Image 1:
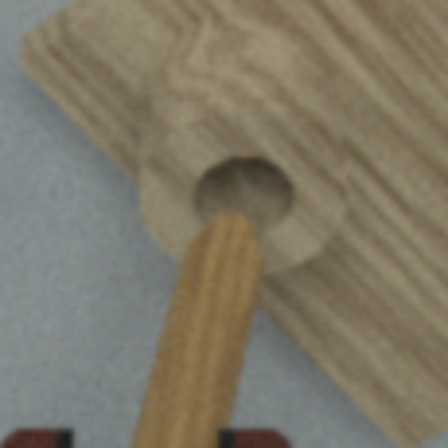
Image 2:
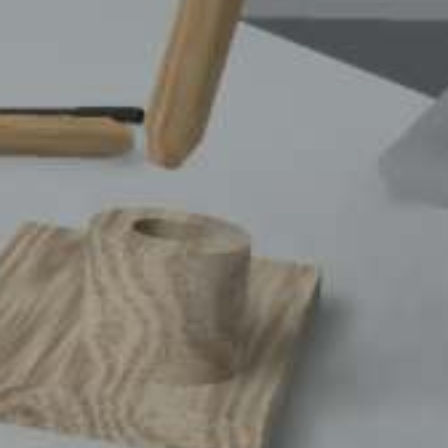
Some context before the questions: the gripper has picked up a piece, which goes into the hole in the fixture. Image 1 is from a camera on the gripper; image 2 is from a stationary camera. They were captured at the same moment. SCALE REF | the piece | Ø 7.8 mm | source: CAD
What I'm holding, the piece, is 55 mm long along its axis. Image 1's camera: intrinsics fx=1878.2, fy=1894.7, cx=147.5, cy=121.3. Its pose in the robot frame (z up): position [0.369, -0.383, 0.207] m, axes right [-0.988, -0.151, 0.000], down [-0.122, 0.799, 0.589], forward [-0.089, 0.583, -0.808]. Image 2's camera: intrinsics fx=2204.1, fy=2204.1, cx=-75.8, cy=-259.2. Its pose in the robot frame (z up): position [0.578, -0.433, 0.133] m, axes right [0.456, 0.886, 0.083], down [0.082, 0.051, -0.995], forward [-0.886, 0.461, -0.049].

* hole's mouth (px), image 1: (244, 197)
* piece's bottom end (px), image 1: (232, 229)
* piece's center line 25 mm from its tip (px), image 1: (183, 424)
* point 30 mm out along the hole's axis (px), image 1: (258, 409)
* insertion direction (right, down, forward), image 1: [0.00, -0.59, 0.81]
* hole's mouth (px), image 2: (170, 229)
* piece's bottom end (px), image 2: (164, 162)
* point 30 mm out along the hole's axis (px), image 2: (190, 4)
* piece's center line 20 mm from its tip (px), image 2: (206, 19)
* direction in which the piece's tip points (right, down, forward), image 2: [-0.25, 0.95, 0.18]
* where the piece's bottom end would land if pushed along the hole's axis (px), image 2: (157, 235)
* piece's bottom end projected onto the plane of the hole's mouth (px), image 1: (229, 167)
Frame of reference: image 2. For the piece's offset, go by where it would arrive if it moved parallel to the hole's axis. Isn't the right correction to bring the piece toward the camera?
No
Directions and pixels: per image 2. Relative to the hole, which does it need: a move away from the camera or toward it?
away
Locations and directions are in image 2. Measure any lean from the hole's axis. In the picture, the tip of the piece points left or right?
left
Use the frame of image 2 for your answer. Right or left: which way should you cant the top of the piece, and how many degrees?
Left, 11 degrees
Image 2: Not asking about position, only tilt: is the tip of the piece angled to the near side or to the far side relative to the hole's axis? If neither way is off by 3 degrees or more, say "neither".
far side
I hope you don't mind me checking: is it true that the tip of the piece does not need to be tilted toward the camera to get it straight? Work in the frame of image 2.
No
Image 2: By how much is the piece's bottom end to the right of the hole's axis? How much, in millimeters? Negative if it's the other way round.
-1.6
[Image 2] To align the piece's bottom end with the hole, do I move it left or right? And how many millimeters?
right, 1.6 mm
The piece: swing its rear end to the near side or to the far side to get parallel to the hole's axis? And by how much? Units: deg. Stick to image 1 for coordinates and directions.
near side, 3 degrees
